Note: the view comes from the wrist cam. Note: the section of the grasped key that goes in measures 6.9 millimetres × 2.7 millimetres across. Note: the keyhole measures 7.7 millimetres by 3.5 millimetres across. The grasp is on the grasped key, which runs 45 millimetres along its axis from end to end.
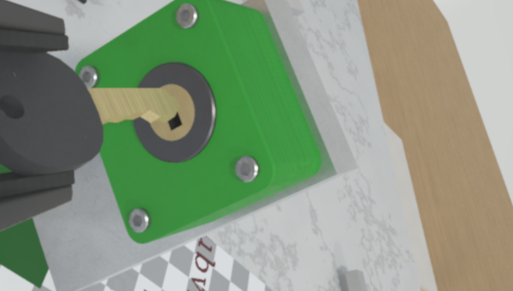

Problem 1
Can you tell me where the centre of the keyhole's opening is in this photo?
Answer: (171, 112)
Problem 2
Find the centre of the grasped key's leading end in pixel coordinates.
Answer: (172, 105)
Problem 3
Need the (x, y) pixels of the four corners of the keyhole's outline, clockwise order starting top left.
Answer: (159, 100), (171, 94), (182, 124), (171, 130)
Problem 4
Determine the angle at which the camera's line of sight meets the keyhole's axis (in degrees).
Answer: 37°
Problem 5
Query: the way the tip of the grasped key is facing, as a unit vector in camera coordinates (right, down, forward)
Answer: [0.38, -0.02, 0.92]
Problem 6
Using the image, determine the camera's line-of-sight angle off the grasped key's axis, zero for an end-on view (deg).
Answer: 37°
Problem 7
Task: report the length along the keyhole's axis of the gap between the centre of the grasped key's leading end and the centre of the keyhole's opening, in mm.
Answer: 8.9 mm
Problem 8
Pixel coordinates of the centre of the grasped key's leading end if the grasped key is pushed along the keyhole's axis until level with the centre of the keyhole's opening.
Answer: (197, 105)
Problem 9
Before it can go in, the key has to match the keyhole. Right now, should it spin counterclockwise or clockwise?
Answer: clockwise
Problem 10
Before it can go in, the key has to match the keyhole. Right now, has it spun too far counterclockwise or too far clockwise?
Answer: counterclockwise
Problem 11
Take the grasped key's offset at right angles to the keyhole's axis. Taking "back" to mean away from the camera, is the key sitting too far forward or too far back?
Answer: too far forward
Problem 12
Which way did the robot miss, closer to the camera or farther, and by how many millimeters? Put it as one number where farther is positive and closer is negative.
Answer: -7.2 mm
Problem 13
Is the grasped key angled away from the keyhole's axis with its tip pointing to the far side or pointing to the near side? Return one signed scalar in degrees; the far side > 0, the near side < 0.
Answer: +1
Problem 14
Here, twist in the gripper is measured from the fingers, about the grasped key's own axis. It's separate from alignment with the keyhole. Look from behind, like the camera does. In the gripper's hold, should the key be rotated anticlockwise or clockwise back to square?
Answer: It should be rotated clockwise by 26 degrees.
